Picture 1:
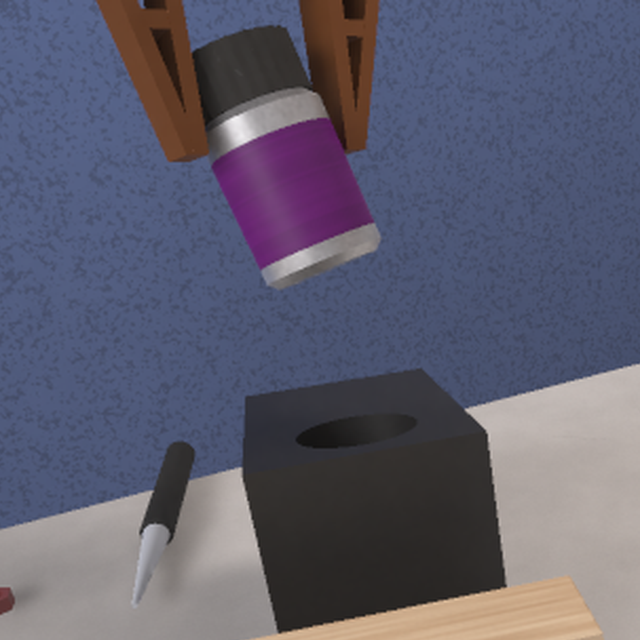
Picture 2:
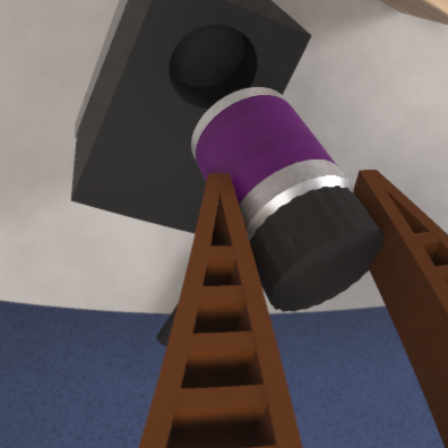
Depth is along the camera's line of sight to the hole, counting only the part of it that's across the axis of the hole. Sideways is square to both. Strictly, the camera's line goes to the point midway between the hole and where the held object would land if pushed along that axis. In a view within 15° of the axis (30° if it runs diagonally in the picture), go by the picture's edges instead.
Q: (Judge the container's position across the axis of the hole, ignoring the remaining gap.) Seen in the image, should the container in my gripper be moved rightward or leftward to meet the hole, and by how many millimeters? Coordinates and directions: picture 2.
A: Rightward, 1.1 mm
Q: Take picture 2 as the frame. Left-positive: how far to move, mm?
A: -1.1 mm
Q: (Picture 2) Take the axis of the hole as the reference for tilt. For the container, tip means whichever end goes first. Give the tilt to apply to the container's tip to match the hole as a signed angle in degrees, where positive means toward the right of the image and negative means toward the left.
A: +5°
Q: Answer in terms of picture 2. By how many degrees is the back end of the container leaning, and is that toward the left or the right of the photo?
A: 5°, toward the right.
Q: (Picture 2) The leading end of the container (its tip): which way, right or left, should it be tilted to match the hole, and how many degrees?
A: Right, 5°
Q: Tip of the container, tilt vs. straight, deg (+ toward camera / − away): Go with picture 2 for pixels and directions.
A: 15°
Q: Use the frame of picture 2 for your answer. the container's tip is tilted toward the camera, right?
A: yes
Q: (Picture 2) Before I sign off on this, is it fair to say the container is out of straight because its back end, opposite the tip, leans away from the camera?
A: Yes
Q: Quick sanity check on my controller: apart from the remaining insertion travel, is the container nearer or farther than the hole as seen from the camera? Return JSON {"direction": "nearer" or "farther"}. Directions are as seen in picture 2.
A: {"direction": "farther"}
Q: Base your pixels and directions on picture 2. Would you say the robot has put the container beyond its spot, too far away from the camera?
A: Yes
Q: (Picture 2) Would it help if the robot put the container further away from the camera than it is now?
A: No
